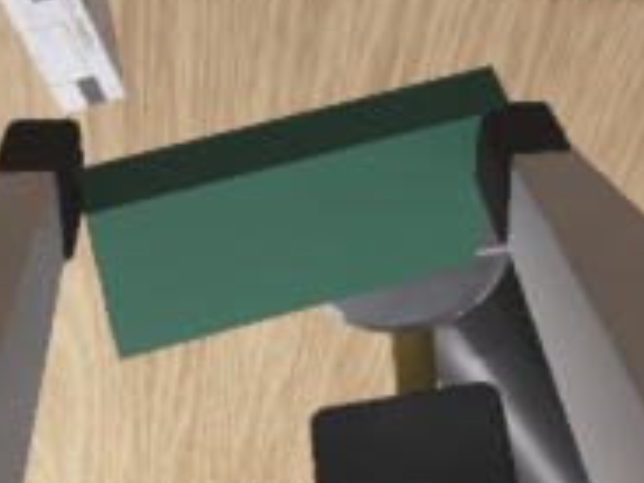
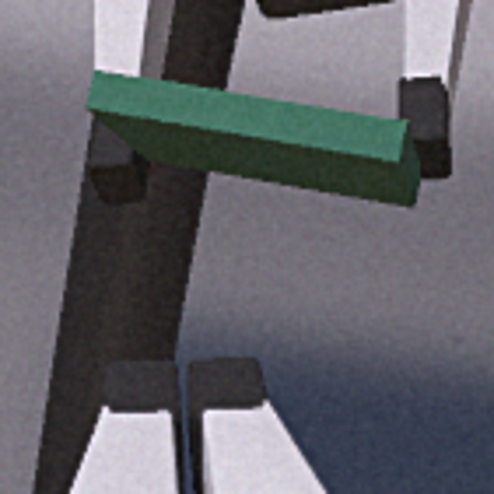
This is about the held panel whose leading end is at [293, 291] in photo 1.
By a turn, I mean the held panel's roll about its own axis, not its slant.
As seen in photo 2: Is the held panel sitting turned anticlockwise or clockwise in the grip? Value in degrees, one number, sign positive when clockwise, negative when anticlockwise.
15

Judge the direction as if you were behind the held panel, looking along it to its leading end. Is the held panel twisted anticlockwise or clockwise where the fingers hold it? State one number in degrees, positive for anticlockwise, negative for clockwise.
15

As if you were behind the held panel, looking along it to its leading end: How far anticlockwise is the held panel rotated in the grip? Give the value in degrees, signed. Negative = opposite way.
15

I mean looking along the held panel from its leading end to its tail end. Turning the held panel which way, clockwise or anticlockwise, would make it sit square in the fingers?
anticlockwise
